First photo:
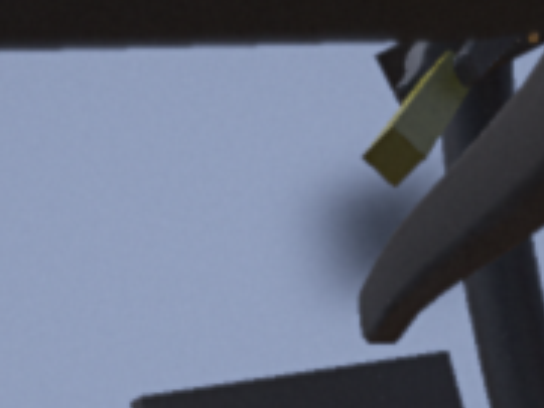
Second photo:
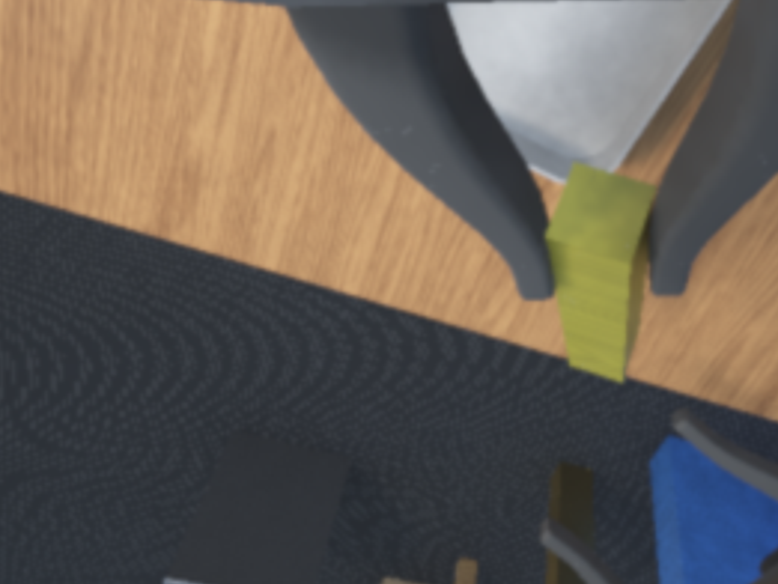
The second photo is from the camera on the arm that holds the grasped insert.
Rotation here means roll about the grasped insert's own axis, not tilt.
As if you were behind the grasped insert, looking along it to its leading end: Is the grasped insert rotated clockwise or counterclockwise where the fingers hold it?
clockwise

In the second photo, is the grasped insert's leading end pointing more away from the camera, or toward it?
away

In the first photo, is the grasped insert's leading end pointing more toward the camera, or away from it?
toward
